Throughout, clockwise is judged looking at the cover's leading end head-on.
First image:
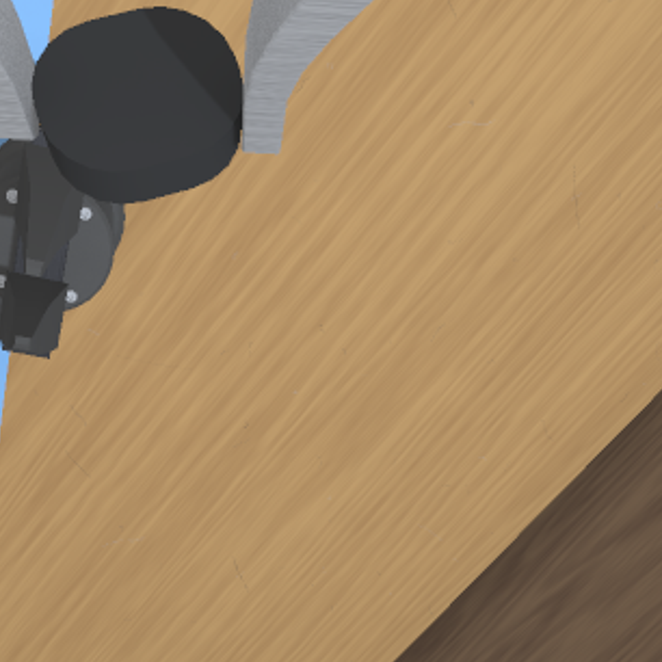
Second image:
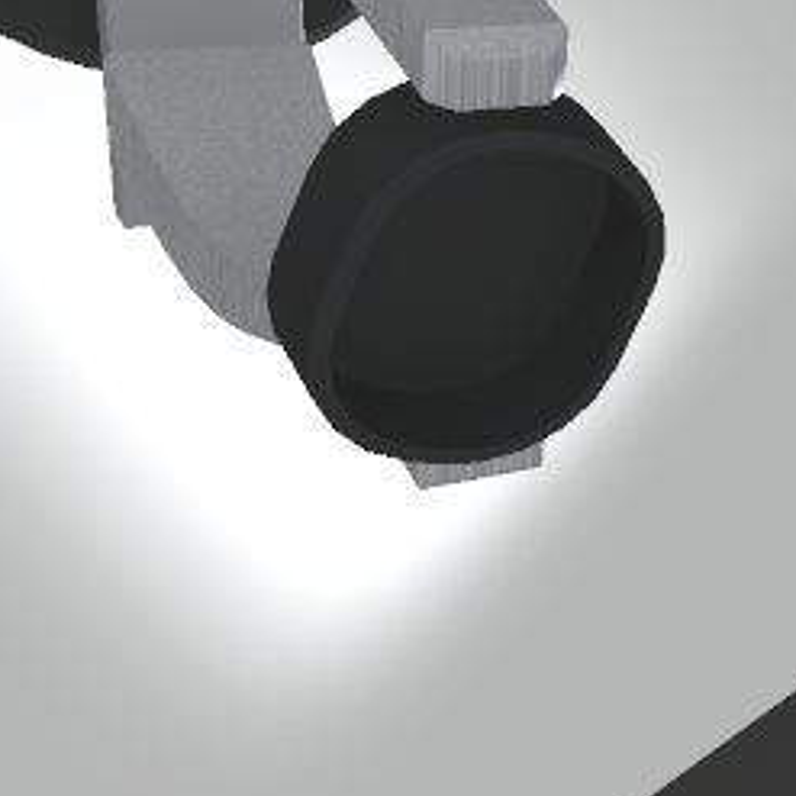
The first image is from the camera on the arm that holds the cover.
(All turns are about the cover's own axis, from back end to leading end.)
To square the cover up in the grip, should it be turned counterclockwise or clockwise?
Counterclockwise
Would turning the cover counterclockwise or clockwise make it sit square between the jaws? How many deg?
Counterclockwise, 20°
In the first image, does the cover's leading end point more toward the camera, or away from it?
Away
